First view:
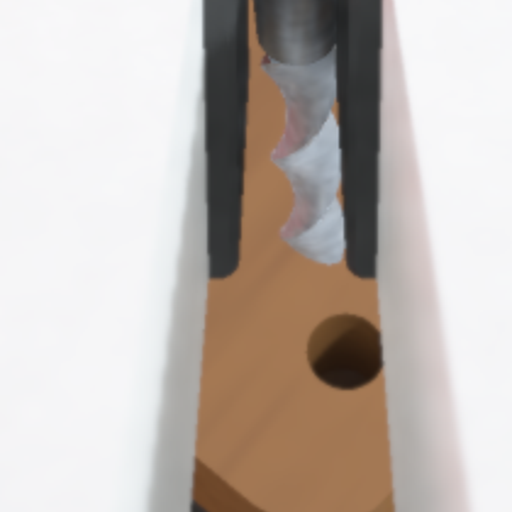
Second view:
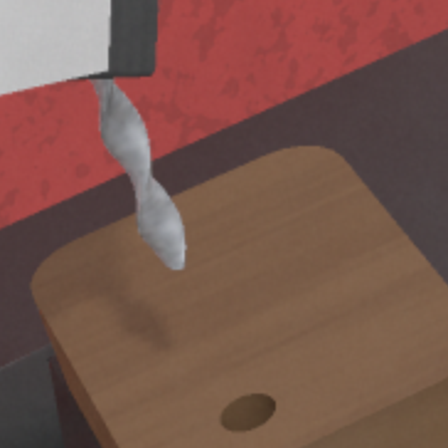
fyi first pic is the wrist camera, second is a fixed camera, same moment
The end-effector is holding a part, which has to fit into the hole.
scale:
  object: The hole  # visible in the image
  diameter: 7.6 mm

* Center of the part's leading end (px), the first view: (312, 244)
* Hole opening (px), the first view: (346, 351)
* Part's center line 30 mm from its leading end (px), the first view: (300, 62)
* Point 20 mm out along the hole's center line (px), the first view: (352, 266)
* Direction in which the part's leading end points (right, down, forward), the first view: [0.04, 0.56, 0.83]
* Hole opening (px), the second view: (247, 412)
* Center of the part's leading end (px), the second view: (173, 260)
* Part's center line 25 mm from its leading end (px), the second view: (108, 96)
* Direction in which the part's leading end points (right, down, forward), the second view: [0.26, 0.83, 0.50]
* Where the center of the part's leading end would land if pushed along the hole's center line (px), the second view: (226, 408)
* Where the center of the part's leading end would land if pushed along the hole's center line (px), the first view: (310, 350)

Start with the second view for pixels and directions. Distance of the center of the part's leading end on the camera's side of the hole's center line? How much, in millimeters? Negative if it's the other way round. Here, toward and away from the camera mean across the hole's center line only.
-2

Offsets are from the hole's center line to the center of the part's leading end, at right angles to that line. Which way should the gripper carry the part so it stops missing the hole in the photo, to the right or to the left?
It should carry it to the right.

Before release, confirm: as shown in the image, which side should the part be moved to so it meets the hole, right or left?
Right

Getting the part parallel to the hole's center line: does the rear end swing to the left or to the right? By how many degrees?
Right, 2 degrees

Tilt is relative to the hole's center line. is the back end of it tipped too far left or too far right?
left

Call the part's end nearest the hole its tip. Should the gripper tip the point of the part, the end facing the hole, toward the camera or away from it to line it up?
Away from it

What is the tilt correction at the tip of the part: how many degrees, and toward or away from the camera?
2° away from the camera
